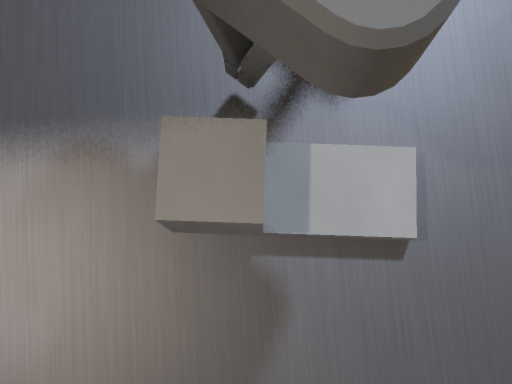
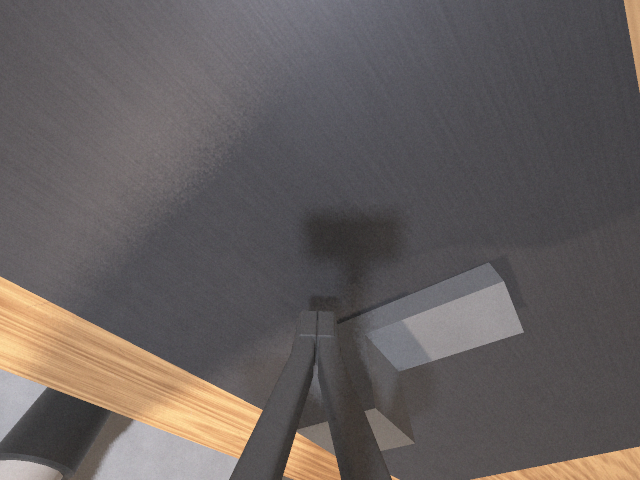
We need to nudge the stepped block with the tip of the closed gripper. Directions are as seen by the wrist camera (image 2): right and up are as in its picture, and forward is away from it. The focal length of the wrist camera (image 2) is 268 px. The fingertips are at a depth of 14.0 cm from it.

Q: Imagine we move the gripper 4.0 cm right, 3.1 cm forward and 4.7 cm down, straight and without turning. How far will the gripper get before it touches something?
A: About 2.4 cm

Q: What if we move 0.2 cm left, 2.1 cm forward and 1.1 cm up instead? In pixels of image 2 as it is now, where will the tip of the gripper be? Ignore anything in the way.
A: [314, 296]

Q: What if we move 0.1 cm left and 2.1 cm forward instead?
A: [315, 315]
